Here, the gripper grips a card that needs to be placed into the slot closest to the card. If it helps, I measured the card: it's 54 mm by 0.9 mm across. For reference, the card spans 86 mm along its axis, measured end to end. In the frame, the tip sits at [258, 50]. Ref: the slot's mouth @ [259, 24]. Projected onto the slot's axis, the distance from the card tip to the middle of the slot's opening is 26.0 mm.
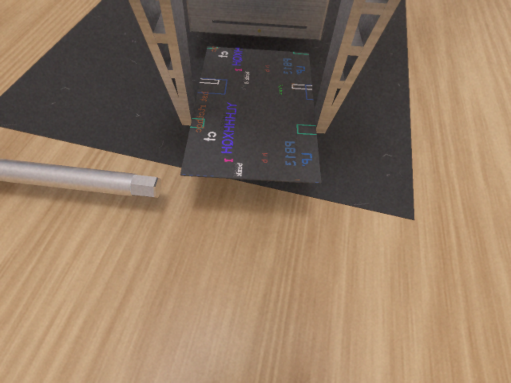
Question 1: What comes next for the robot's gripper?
It's lined up and straight, so push it straight in.
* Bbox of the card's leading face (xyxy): [210, 46, 306, 54]
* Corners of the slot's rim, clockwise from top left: [213, 20], [305, 26], [305, 28], [213, 22]
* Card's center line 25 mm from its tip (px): [256, 79]
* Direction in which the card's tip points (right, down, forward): [0.04, -0.82, 0.57]
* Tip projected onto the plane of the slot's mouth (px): [259, 24]
